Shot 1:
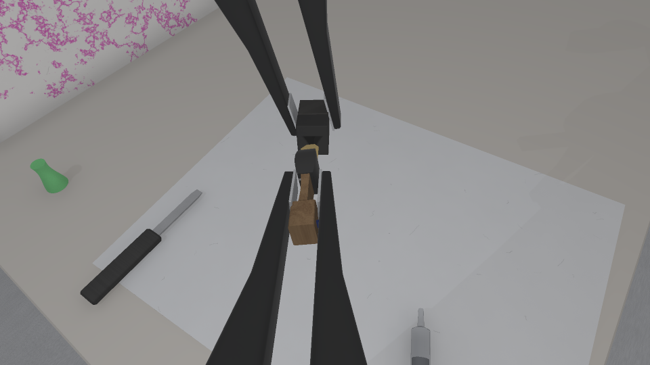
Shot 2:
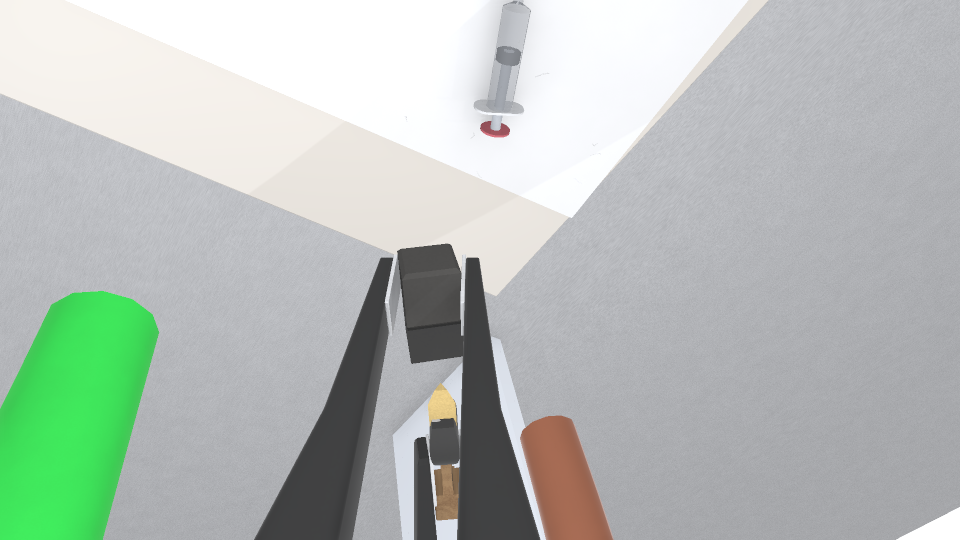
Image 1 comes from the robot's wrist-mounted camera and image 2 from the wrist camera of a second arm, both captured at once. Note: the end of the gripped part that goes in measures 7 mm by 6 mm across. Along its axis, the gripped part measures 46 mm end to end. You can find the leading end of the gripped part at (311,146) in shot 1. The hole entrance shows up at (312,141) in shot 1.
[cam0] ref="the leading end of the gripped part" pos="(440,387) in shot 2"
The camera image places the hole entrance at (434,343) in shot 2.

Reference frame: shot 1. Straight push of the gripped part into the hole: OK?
No. Swing the gripped part's tail end 2.6° to the near side, pivoting on its leading end. Roll it 6.9° clockwise, as seen from its tail end. Shift the gripped part 4 mm to the far side. Then slide it straight in.
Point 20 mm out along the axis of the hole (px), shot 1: (309,169)
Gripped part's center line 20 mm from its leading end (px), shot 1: (308,179)
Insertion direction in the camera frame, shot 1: [0.03, -0.63, 0.78]
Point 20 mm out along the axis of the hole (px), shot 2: (439,405)
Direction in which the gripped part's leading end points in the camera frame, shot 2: [-0.02, -0.85, -0.52]
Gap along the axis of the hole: 11 mm
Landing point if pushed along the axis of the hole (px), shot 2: (437,353)
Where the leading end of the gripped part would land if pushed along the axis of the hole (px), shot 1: (312,132)

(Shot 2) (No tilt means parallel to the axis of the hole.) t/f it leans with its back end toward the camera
false

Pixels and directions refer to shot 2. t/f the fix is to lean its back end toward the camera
true
